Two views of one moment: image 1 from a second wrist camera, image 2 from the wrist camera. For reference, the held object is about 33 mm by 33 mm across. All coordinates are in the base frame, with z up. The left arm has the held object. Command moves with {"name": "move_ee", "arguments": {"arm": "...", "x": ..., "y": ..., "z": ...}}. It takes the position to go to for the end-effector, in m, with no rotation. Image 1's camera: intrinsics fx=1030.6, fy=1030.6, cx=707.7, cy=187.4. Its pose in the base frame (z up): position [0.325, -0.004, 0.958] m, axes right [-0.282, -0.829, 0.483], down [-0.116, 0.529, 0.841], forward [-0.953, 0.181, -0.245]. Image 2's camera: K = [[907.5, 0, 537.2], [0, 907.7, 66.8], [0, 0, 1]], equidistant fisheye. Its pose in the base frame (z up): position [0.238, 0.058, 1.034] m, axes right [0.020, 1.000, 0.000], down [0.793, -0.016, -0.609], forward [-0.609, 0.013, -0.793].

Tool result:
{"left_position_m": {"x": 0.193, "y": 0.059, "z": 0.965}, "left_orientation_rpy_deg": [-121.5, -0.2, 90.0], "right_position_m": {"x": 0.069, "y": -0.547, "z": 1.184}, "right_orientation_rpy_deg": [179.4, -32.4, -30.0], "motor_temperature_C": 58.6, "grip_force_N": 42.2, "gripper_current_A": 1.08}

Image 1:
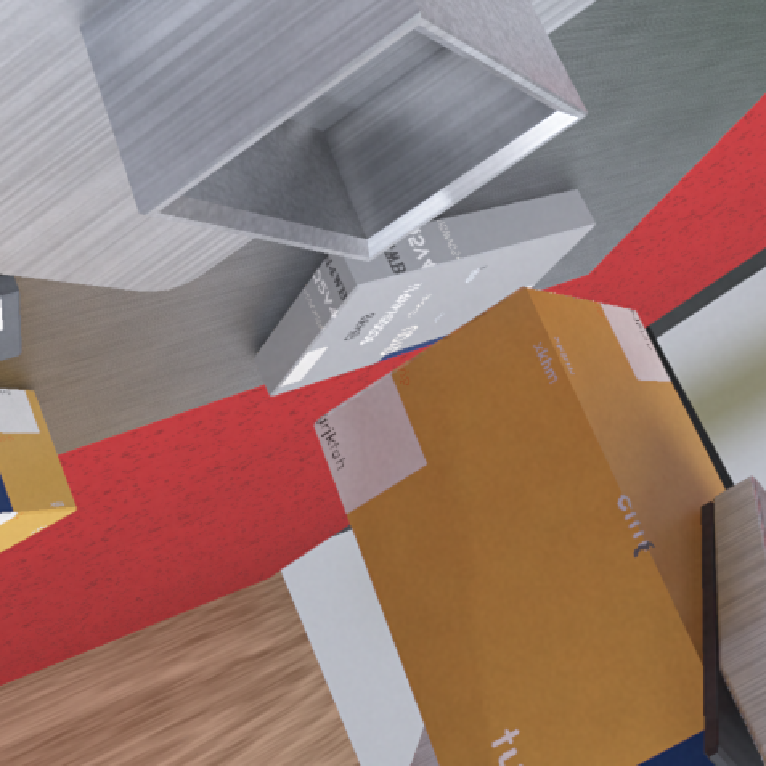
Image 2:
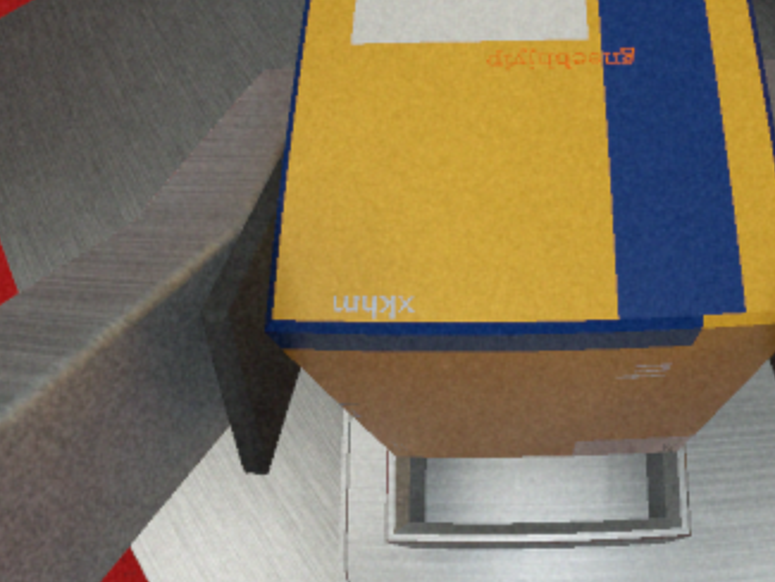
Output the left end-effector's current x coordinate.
0.193 m
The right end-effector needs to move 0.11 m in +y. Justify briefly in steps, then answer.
Now at {"x": 0.069, "y": -0.547, "z": 1.184}
Move by {"x": 0.000, "y": 0.110, "z": 0.000}
x: 0.069 + 0.000 = 0.069
y: -0.547 + 0.110 = -0.437
z: 1.184 + 0.000 = 1.184
Answer: {"name": "move_ee", "arguments": {"arm": "right", "x": 0.069, "y": -0.437, "z": 1.184}}
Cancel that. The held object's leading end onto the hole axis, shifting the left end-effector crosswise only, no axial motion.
{"name": "move_ee", "arguments": {"arm": "left", "x": 0.196, "y": 0.059, "z": 0.965}}
